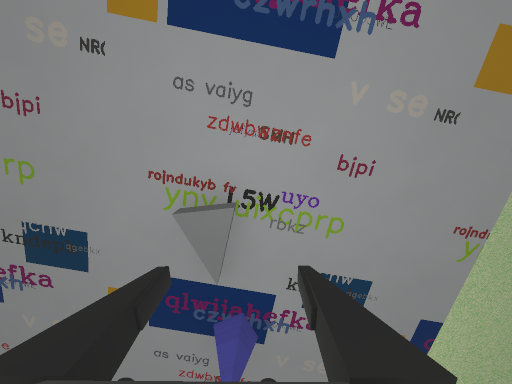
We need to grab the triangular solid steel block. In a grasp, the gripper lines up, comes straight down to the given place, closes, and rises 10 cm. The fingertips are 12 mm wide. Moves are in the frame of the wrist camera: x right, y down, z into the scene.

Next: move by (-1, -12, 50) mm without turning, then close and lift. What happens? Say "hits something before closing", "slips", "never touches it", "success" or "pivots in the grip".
hits something before closing
